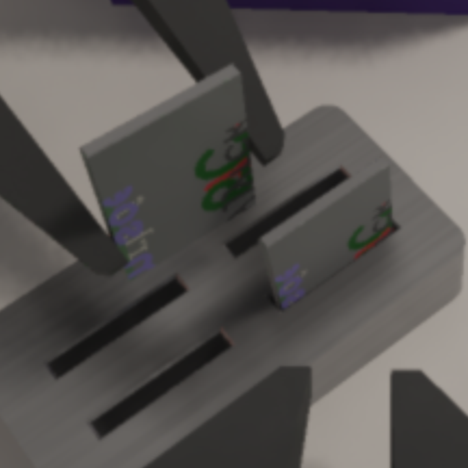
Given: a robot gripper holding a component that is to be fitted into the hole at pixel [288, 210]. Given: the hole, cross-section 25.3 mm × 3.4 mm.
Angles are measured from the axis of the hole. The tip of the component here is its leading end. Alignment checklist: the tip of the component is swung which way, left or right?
left
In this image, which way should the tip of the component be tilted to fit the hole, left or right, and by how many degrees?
Right, 4 degrees
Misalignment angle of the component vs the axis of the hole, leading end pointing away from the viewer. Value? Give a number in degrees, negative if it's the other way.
-1
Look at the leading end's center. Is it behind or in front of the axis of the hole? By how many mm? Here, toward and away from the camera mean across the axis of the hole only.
in front, 8.5 mm
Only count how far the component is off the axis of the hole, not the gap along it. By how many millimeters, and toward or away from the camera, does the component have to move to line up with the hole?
8.5 mm away from the camera.
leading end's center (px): [190, 238]
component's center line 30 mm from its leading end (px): [163, 118]
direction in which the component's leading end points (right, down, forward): [-0.06, 0.50, 0.87]
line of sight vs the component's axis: 33°
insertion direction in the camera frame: [0.01, 0.47, 0.88]
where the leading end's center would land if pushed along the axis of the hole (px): [205, 277]
